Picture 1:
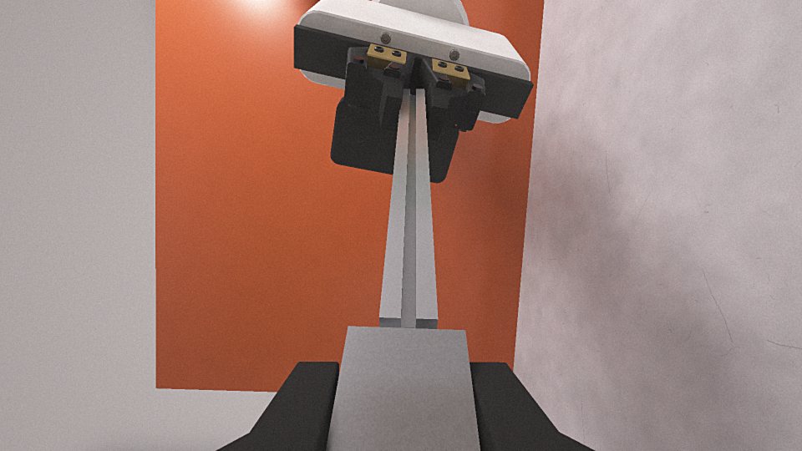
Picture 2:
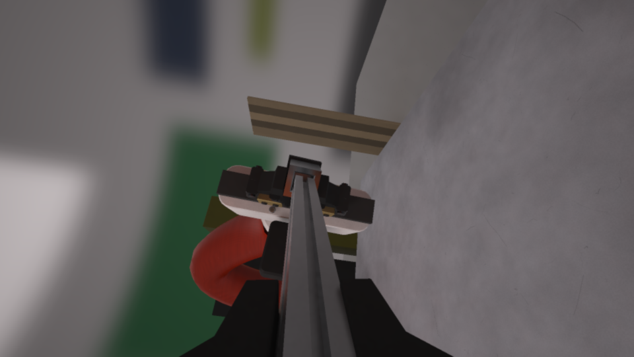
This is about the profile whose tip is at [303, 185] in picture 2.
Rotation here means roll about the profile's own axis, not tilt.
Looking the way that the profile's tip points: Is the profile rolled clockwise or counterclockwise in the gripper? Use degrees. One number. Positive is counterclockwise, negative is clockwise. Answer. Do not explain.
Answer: -11.9
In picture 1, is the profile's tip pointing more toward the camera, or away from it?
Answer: toward
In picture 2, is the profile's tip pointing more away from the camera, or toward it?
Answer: away
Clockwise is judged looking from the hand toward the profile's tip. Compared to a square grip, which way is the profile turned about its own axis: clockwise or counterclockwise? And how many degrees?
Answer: 11.9° clockwise
